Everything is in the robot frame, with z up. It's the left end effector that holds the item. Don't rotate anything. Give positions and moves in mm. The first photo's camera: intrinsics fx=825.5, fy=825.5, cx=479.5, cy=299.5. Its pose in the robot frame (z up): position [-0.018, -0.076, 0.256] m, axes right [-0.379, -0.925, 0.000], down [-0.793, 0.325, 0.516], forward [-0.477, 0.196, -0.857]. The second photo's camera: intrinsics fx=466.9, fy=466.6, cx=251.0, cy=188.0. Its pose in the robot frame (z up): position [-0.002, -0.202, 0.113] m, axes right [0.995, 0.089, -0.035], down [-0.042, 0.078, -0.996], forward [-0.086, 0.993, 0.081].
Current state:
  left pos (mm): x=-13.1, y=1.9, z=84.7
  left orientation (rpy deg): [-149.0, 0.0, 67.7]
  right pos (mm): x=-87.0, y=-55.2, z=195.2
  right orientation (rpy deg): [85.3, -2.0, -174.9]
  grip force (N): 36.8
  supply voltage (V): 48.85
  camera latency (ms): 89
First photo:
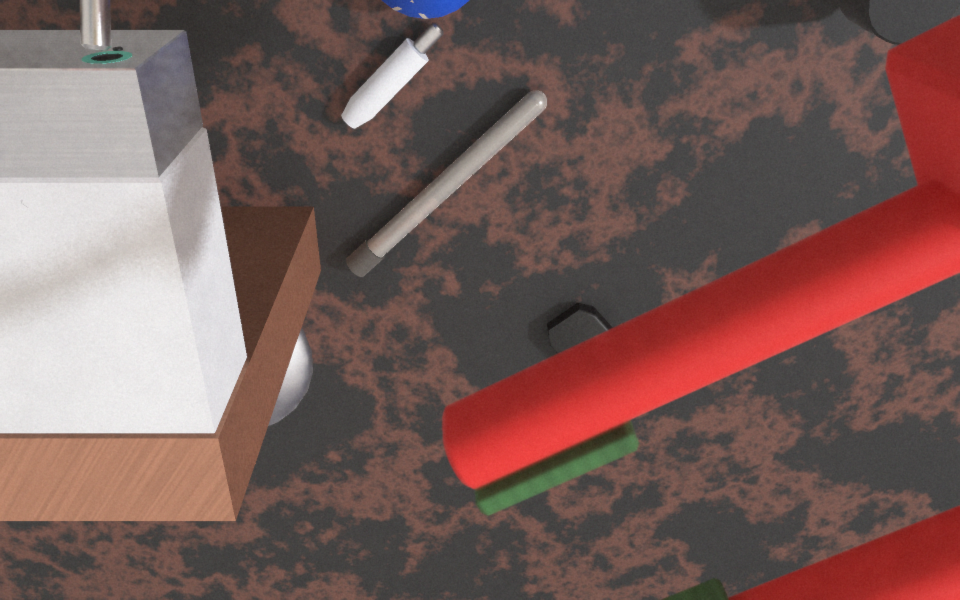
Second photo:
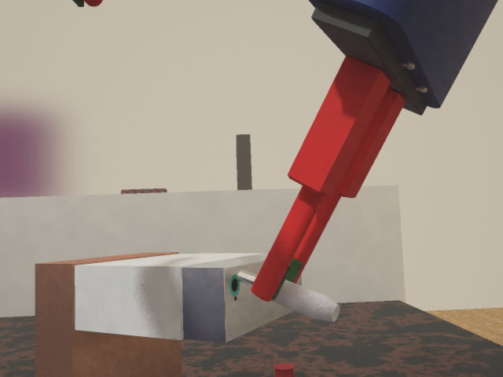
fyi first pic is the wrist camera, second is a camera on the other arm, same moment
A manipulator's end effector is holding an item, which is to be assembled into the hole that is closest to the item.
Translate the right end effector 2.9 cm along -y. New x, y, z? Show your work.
Now at x=-87.0, y=-55.2, z=195.2
Move by x=0.0, y=-29.0, z=0.0
x: -87.0 + 0.0 = -87.0
y: -55.2 - 29.0 = -84.2
z: 195.2 + 0.0 = 195.2
So: x=-87.0, y=-84.2, z=195.2
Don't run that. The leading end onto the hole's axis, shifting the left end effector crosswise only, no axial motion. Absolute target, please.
x=-13.0, y=2.2, z=79.8
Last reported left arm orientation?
[-149.0, 0.0, 67.7]
